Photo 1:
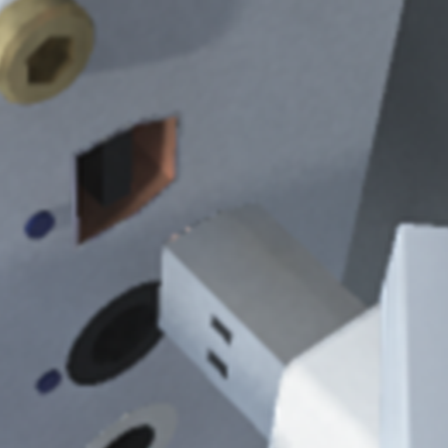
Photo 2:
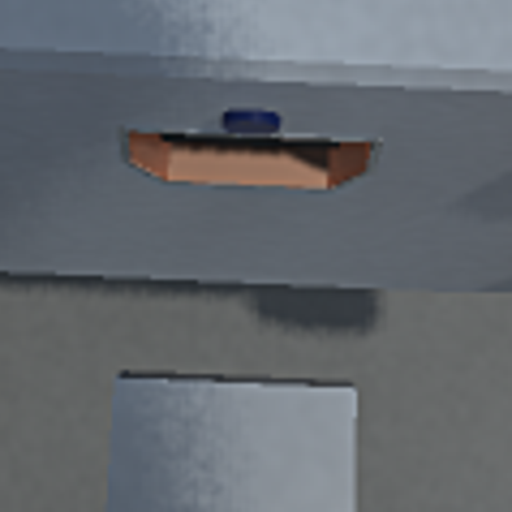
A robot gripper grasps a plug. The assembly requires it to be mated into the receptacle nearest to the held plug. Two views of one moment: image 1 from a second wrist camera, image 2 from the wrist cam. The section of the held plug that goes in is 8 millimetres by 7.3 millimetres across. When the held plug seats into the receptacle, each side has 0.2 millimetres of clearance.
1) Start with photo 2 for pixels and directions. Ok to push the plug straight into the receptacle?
Yes. It's lined up and straight, so guide it straight in.
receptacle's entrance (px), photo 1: (126, 175)
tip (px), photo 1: (205, 256)
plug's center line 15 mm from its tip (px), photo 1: (370, 421)
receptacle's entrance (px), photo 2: (248, 160)
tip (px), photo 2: (234, 390)
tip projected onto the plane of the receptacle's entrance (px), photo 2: (244, 161)
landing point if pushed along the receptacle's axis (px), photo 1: (127, 176)
